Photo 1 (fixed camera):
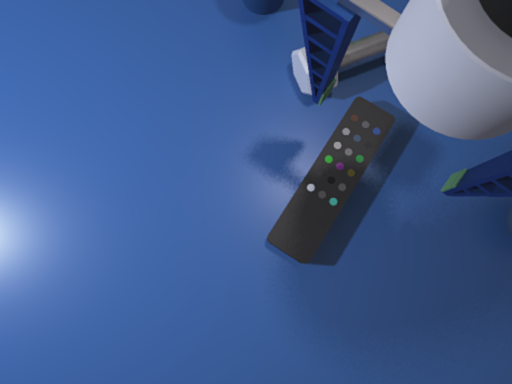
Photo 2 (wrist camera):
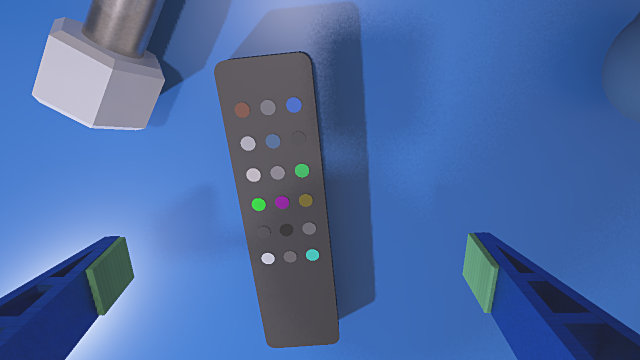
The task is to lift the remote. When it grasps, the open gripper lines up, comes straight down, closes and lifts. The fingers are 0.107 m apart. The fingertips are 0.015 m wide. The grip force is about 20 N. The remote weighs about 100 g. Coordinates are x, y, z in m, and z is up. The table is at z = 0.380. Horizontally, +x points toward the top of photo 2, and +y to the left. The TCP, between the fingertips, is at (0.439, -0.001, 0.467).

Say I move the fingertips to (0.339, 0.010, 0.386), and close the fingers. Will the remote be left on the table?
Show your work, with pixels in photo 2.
Open fingertips: (205, 325) and (378, 324)
Their height above the table: 0.006 m
Way in: clear.
The fingers overlap it by 0.011 m from their tips.
Width at the pads: 0.043 m
Once gripped, the pads press on it head-on.
Weight: about 100 g
Center of mass: (286, 215), 0.078 m horizontally from the middle of where it's gripped
The pads can hold that.
Answer: No
